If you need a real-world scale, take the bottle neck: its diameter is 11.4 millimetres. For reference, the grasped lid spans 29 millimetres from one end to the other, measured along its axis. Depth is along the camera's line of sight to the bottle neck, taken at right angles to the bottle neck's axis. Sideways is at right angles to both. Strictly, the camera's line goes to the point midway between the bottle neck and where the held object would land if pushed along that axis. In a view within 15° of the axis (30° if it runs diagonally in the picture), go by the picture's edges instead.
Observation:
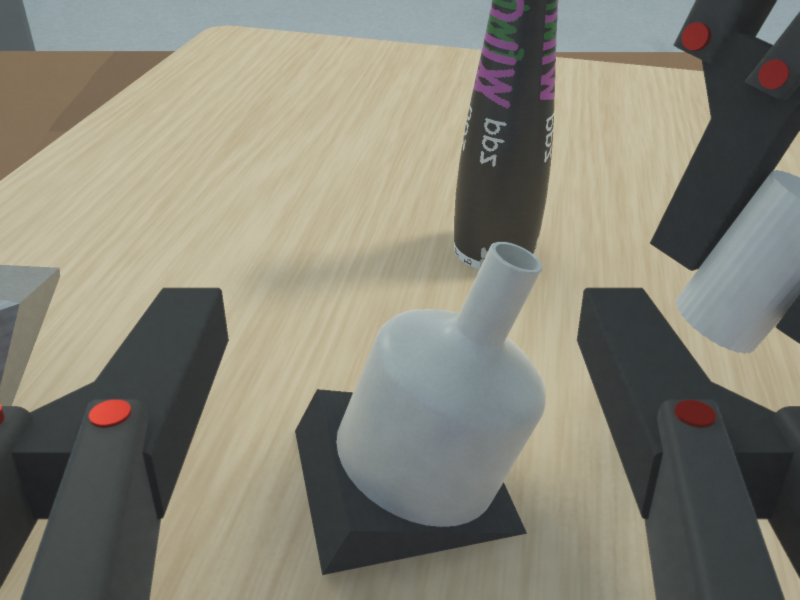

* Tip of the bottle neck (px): (516, 256)
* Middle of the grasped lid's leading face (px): (715, 322)
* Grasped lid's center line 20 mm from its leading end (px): (783, 239)
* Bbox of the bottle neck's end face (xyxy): [490, 241, 542, 272]
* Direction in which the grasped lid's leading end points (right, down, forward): [-0.38, 0.76, 0.53]

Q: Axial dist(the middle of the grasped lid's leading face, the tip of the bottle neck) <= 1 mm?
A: No
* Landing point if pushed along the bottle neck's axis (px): (698, 346)

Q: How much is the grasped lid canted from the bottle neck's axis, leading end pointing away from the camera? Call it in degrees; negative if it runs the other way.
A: 1

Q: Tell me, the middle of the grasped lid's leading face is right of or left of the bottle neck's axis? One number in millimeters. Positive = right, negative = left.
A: 39

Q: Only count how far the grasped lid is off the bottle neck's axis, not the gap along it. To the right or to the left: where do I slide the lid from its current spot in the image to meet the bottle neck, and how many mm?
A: To the left, 39 mm
